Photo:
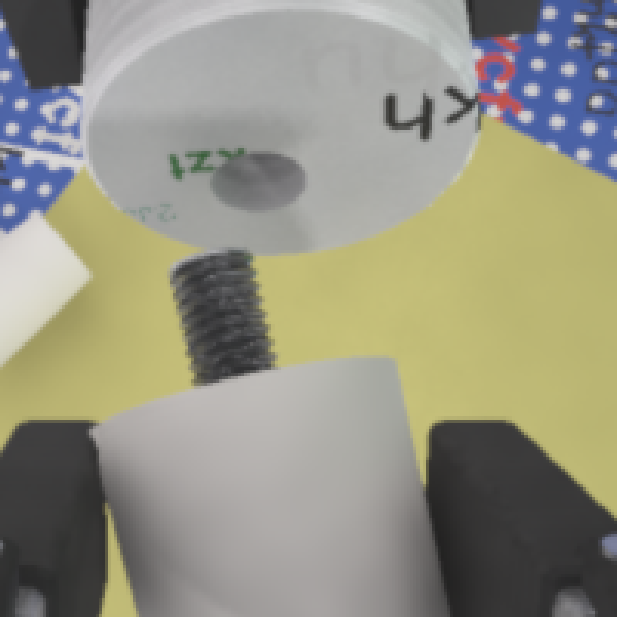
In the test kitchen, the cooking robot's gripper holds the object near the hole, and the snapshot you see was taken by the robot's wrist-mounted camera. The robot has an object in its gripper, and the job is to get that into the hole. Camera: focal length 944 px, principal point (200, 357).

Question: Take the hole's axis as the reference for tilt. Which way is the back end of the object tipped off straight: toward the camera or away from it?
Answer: The back end is tipped away from the camera.
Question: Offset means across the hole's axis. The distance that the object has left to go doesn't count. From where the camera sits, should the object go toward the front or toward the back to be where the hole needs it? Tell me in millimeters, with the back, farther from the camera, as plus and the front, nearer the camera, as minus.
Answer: -2.5 mm
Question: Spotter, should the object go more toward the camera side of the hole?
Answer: Yes
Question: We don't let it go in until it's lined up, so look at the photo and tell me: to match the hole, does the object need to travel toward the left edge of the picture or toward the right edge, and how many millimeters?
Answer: Toward the right edge, 5.7 mm
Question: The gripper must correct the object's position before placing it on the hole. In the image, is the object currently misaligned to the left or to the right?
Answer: To the left
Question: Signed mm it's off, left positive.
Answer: 5.7 mm
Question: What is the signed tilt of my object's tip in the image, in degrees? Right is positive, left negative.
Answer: -12°
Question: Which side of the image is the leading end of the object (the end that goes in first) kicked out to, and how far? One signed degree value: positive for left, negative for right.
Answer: 12°
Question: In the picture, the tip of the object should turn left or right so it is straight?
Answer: right
